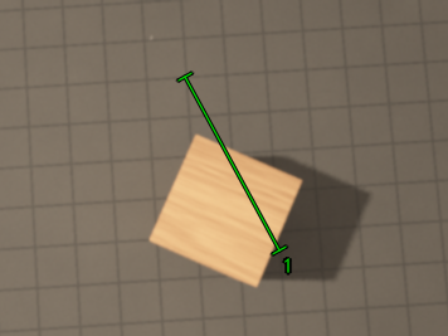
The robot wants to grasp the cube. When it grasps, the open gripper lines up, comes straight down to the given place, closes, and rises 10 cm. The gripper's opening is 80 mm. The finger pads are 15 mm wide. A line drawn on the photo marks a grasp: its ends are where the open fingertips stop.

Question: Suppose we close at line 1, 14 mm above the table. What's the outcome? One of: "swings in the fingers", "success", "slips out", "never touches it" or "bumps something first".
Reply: slips out
